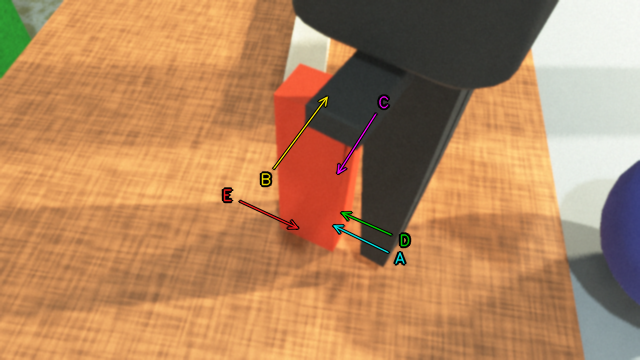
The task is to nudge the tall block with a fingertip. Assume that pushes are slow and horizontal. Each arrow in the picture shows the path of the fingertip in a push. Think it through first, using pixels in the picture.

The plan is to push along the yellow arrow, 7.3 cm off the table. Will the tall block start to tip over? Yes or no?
Center of mass: (318, 169)
Path: (273, 168) to (327, 97)
The push is 7.3 cm up, and the edge of the base is 0.9 cm past the center of mass.
Tipping takes table friction over about 0.1, and most tables have more.
Answer: Yes
